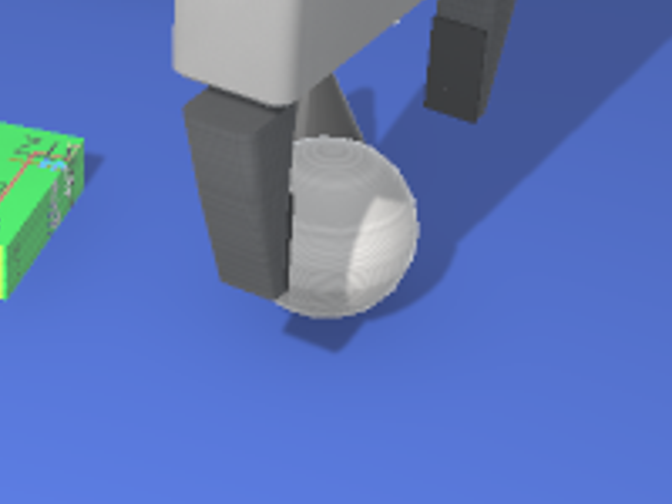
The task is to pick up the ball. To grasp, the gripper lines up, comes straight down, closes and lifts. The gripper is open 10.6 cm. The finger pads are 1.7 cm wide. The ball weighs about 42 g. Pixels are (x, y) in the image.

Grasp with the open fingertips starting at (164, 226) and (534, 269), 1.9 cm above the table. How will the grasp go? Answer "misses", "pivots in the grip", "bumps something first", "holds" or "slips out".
holds
